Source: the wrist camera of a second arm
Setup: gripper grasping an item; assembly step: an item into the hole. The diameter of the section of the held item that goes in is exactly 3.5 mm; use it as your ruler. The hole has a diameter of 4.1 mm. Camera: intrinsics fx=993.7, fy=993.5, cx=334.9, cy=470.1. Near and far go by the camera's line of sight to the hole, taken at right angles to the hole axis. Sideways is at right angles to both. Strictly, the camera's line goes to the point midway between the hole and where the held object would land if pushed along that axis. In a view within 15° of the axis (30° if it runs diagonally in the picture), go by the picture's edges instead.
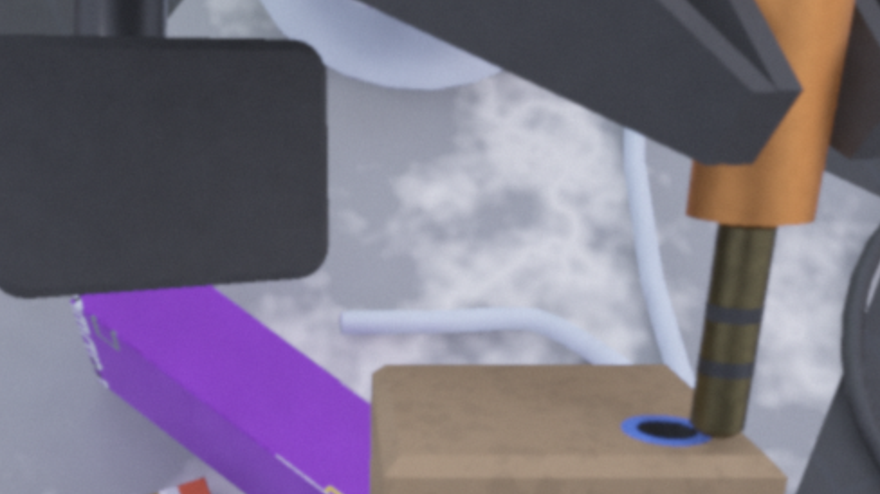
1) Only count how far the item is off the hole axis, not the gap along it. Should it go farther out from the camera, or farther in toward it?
Farther out from the camera, 1.6 mm.
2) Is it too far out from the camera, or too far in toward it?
Too far in toward the camera, 1.6 mm.
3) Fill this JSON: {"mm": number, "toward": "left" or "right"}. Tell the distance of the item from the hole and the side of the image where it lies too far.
{"mm": 3.1, "toward": "right"}
